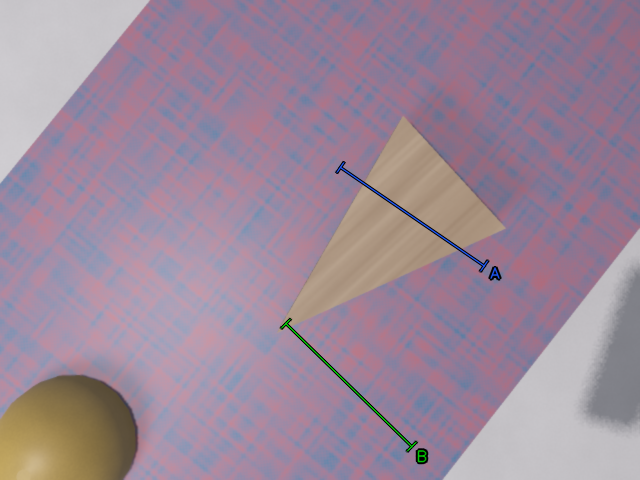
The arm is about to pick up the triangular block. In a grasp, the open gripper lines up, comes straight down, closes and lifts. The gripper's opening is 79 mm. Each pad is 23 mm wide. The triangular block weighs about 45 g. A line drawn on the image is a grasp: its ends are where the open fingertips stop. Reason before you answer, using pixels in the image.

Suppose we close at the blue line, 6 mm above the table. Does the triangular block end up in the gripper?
Open fingertips: [340, 167] and [484, 265]
Way in: clear.
The fingers overlap it by 17 mm from their tips.
Width at the pads: 57 mm
Once gripped, the pads press on it about 20° from head-on.
Weight: about 45 g
Center of mass: [390, 226], 11 mm horizontally from the middle of where it's gripped
The pads can hold that.
Answer: Yes.
